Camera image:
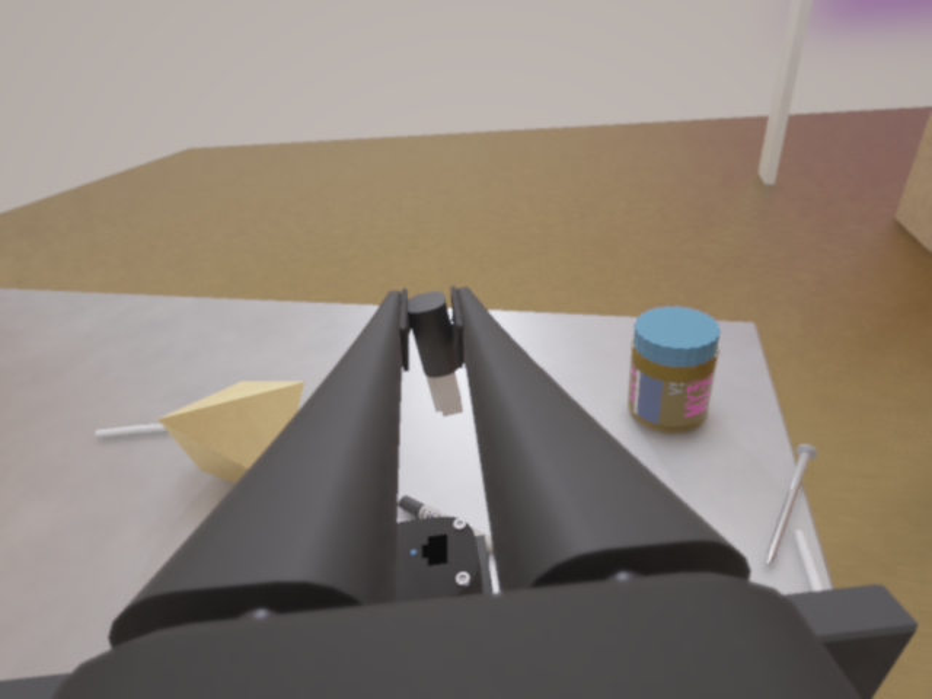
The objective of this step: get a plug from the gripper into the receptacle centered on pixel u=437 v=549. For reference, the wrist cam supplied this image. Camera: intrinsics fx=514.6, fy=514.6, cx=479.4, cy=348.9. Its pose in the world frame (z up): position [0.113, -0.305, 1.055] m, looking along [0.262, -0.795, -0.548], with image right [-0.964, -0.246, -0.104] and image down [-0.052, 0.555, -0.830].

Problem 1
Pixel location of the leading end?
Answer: (452, 405)
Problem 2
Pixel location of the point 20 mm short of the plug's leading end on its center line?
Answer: (438, 351)
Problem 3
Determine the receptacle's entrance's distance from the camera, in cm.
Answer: 19.9 cm
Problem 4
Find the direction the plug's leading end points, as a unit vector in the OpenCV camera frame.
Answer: [0.19, 0.87, 0.46]
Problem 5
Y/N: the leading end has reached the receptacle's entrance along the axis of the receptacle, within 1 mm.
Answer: No
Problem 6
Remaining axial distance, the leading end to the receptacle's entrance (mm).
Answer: 55.4 mm
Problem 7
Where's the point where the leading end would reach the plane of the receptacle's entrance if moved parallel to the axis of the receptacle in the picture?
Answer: (471, 517)
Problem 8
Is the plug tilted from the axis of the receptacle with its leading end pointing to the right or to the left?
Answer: Right
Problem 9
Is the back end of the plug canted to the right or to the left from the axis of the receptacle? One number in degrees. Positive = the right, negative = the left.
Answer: -4
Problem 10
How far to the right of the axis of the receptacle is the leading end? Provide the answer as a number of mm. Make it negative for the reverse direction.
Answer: 14.7
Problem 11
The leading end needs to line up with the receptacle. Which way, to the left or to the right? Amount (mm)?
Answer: 14.7 mm left
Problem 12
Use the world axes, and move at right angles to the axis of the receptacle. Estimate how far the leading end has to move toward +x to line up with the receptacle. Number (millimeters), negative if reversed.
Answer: 8.7
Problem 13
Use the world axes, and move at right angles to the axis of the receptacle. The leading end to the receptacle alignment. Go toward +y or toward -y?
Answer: +y
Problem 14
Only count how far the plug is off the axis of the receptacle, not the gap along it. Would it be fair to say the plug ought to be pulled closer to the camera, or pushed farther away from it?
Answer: pulled
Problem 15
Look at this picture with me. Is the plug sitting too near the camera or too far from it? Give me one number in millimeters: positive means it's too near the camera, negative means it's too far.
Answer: -10.0 mm
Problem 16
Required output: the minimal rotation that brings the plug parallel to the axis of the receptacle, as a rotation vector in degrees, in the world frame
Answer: [-4, -6, 0]
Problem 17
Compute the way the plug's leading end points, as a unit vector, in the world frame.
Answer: [-0.10, 0.07, -0.99]
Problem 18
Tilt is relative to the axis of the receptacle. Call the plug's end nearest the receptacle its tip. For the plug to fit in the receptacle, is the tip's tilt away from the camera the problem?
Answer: No
